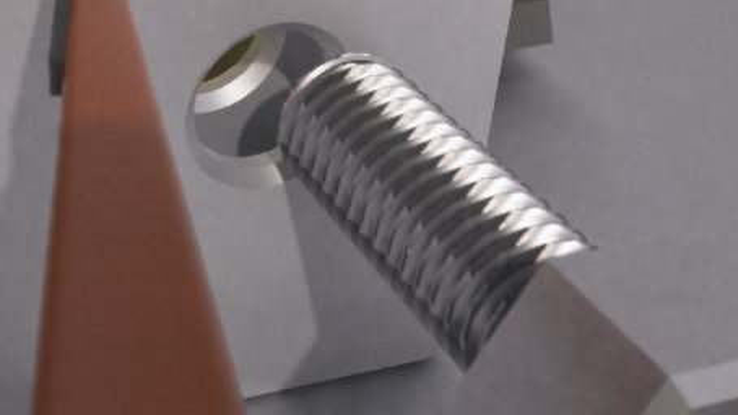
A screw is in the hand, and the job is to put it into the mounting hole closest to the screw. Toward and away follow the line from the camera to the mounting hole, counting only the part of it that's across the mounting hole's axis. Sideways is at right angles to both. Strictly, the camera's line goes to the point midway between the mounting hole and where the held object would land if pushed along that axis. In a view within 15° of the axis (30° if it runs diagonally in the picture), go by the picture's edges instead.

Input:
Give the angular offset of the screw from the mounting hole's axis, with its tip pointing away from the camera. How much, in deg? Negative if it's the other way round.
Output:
0.5
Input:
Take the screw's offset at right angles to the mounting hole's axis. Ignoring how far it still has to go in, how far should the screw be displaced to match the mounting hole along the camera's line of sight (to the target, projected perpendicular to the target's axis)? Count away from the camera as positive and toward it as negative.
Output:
-8.7 mm
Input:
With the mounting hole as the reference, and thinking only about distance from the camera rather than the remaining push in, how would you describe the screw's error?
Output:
Further from the camera than the target
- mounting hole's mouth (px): (272, 107)
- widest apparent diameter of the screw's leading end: 134 px
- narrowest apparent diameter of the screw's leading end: 102 px
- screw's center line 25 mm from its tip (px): (437, 215)
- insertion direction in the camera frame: [-0.36, -0.37, 0.85]
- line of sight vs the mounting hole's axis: 39.3 deg
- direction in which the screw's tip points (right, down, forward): [-0.36, -0.37, 0.86]
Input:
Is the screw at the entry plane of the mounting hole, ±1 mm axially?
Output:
yes
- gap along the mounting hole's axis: 0.2 mm
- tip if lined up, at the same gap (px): (273, 108)
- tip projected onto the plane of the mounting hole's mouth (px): (338, 114)
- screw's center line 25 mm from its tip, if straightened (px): (437, 216)
